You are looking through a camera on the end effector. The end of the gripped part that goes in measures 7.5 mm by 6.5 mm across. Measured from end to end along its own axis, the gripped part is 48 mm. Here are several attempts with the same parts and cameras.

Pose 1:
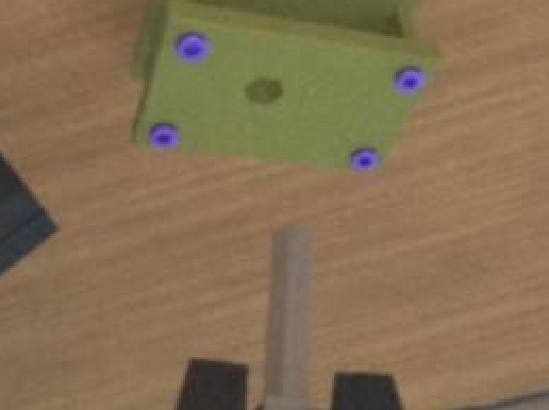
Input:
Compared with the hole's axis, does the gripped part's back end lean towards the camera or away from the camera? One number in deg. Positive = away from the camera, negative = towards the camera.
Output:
-4
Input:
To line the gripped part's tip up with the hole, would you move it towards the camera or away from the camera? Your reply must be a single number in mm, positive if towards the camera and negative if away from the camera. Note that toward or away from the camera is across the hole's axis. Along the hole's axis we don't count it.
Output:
-6
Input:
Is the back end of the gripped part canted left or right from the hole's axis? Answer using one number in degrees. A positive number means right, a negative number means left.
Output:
-9
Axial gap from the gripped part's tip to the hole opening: 41 mm

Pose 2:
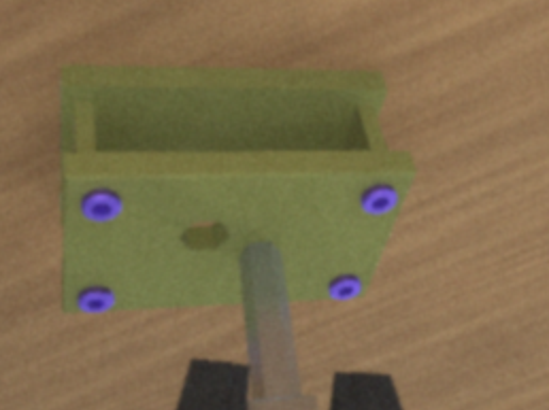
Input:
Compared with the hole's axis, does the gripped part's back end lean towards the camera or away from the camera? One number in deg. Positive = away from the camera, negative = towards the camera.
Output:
-9
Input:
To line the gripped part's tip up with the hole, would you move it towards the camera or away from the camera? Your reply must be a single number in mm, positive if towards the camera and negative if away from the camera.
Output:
+7
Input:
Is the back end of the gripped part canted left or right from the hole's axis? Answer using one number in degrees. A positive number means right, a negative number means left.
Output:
-3
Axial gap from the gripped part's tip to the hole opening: 1 mm

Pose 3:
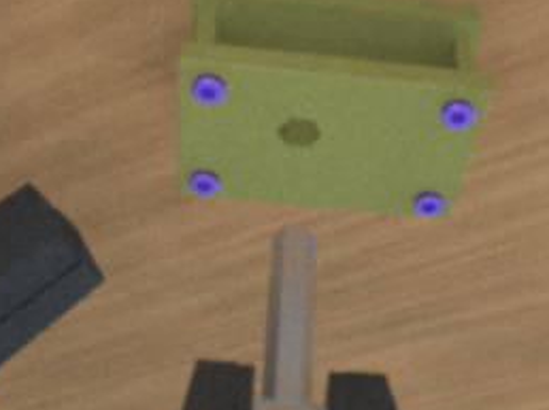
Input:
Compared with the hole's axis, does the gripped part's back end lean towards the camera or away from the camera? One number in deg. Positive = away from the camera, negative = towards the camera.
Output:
0
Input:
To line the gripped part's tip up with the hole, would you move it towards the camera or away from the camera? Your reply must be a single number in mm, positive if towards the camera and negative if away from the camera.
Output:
0
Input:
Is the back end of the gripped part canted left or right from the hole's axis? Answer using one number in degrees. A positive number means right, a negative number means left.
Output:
0
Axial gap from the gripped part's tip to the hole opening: 25 mm

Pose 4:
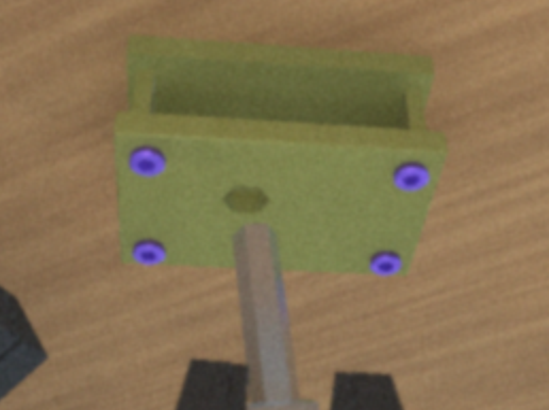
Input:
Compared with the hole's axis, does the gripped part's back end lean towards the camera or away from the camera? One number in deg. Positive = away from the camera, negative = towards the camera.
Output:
+1
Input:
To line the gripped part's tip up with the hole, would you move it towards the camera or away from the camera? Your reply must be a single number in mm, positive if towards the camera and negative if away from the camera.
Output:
-4
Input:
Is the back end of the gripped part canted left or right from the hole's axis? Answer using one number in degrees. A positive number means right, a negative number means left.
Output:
+7
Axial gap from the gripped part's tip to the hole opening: 10 mm

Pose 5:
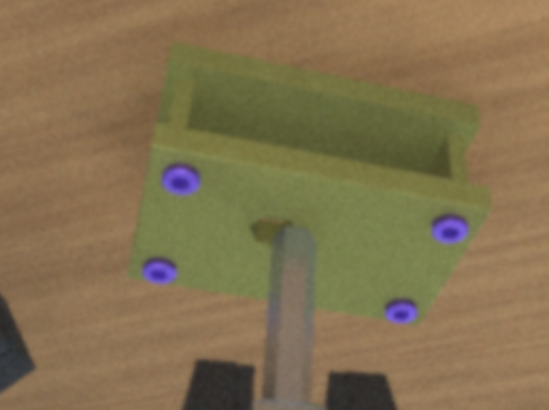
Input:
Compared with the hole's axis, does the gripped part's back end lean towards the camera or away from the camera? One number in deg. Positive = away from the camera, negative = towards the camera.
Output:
0
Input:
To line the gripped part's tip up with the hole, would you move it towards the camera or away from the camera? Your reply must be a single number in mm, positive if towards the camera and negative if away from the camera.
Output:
+1
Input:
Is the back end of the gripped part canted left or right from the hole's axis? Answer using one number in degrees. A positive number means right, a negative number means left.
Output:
0
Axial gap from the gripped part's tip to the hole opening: 1 mm

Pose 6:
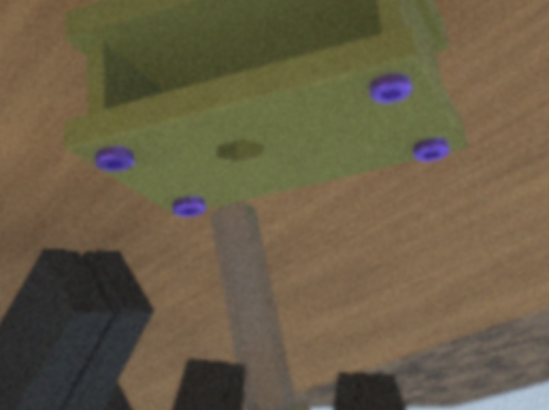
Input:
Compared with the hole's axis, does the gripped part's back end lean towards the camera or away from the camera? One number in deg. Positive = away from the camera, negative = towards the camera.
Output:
-3
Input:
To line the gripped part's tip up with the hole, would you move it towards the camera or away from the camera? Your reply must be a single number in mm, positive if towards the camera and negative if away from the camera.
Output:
+3
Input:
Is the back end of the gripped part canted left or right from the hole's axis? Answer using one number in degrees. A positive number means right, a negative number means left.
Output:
+6
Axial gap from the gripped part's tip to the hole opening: 9 mm

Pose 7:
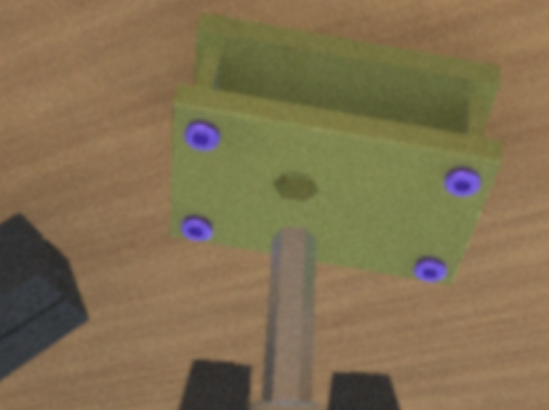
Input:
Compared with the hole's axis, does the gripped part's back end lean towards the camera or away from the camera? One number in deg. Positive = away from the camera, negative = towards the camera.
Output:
0
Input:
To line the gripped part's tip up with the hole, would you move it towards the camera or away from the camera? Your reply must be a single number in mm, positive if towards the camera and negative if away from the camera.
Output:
-1
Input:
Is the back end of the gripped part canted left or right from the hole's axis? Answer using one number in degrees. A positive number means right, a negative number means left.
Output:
+6
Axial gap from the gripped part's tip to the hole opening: 12 mm

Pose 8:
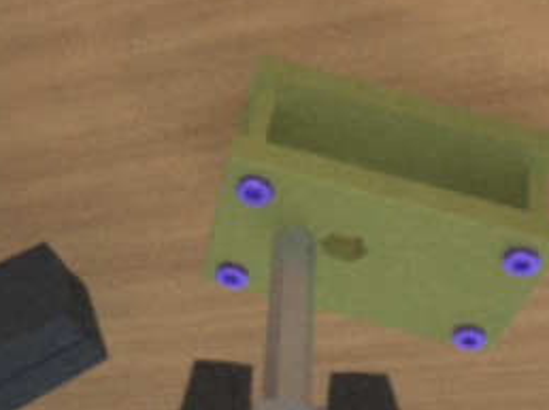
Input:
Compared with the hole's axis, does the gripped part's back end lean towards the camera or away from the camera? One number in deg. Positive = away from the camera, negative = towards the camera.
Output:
-2
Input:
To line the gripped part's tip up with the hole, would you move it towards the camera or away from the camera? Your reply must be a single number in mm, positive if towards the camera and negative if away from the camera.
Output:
-1
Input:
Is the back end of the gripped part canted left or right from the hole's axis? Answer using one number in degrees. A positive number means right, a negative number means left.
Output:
+8
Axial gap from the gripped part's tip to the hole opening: 1 mm
